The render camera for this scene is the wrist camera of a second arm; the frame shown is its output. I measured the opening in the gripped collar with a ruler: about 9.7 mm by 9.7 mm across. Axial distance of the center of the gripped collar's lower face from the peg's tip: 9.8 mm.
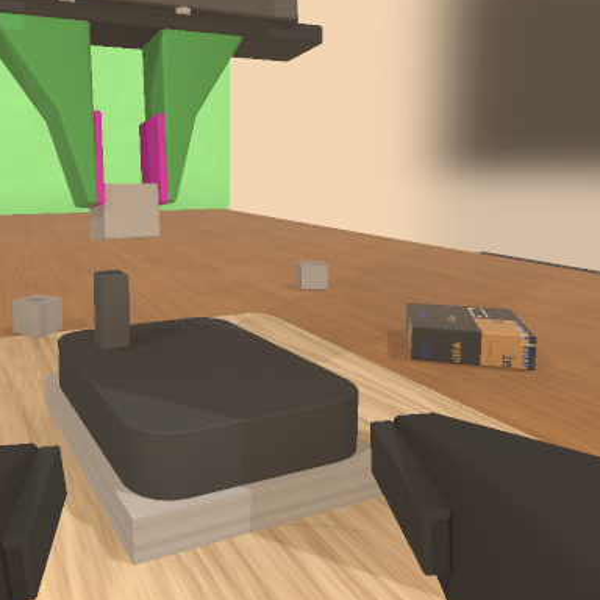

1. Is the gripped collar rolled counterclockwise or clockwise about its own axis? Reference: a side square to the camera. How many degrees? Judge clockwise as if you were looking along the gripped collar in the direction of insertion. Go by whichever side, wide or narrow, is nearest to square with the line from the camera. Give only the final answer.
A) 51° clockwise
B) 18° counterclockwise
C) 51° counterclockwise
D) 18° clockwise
B

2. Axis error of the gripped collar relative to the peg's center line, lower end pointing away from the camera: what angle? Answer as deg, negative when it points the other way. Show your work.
If it were straight, the gripped collar would be seen about 83° from end-on
It's seen about 91° from end-on
Its upper end leans 91 - 83 = 8° away from the camera, so its lower end points toward the camera
Final answer: -8

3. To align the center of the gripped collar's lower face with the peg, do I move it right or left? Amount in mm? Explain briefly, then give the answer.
Lower end at (124, 238), peg at (110, 272)
Gap along the axis ≈ 9.8 mm
Pushed straight on, it lands at (125, 271)
Its miss has a component of 14.2 px right
Scale that way ≈ 3.41 px/mm
Offset = 14.2 / 3.41 = 4.2 mm
Final answer: 4.2 mm left
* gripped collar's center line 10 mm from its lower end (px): (123, 204)
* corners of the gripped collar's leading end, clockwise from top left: (90, 240), (105, 238), (161, 236), (141, 238)
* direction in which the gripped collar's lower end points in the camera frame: [0.05, 1.00, -0.02]
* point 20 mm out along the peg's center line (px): (109, 204)
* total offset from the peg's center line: 4.3 mm
